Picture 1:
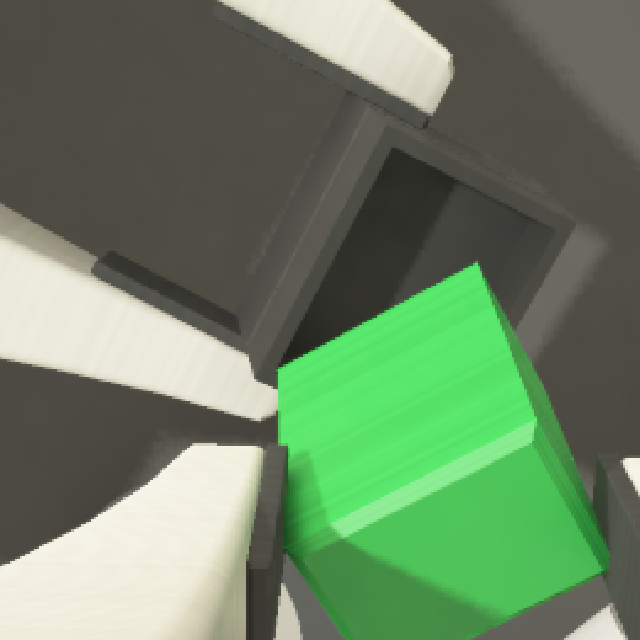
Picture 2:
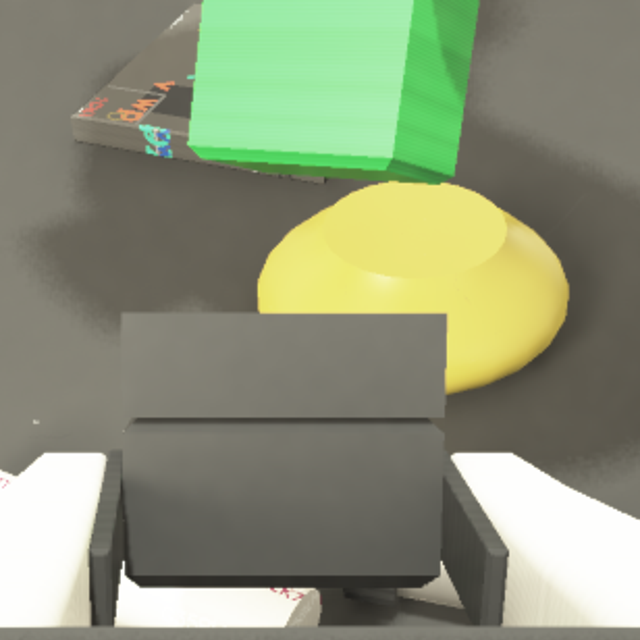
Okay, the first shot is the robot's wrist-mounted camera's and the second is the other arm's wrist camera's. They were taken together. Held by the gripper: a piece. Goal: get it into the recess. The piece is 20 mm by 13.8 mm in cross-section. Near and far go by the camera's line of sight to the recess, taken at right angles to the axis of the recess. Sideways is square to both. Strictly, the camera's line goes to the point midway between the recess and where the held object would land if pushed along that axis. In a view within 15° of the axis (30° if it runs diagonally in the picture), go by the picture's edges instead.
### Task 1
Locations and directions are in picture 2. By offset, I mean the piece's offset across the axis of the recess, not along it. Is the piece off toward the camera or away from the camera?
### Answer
toward the camera

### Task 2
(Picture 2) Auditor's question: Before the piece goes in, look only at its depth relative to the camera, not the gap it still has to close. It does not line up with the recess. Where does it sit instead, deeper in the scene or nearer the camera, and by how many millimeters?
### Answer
Nearer the camera, 0.7 mm

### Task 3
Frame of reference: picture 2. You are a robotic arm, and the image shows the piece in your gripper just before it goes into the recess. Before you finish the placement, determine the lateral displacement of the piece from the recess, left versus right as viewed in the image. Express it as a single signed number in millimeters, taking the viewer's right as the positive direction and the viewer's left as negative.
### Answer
+3.9 mm

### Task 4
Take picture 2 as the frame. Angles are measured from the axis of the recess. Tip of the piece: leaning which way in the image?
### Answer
Left

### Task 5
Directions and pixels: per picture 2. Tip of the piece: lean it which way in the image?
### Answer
Right

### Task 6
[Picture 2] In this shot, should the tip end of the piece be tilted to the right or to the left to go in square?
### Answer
It should be tilted to the right.

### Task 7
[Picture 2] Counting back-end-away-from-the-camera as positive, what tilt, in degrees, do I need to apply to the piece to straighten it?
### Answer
2.4 degrees

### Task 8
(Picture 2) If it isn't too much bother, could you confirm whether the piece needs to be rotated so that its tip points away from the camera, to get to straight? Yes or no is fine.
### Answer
No

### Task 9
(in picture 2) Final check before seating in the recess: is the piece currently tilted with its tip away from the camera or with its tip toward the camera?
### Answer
It is tilted with its tip 2.4° away from the camera.
